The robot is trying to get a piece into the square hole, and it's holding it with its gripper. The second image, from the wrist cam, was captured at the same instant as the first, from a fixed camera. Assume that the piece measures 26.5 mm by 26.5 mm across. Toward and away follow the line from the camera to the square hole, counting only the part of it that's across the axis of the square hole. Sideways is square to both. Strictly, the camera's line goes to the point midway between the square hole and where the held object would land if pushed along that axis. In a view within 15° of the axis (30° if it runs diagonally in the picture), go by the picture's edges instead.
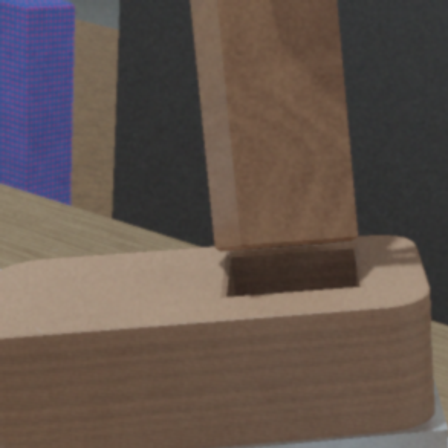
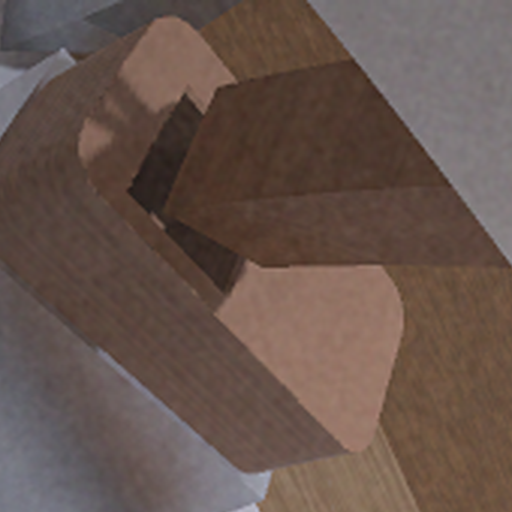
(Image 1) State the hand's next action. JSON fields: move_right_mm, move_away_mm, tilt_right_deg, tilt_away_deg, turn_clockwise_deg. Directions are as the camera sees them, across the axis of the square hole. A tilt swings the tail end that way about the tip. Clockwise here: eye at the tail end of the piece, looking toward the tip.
{"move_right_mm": 1.2, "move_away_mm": 1.3, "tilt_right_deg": 0, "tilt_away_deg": -18, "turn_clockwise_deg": 16}
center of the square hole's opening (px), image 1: [292, 268]
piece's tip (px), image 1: [285, 246]
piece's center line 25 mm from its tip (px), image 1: [274, 136]
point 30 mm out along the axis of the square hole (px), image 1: [280, 141]
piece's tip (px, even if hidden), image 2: [236, 179]
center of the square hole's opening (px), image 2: [206, 189]
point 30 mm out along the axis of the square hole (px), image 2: [337, 139]
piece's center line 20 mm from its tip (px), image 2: [309, 170]
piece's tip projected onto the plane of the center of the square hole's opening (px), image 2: [212, 188]
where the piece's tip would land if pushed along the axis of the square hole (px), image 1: [287, 271]
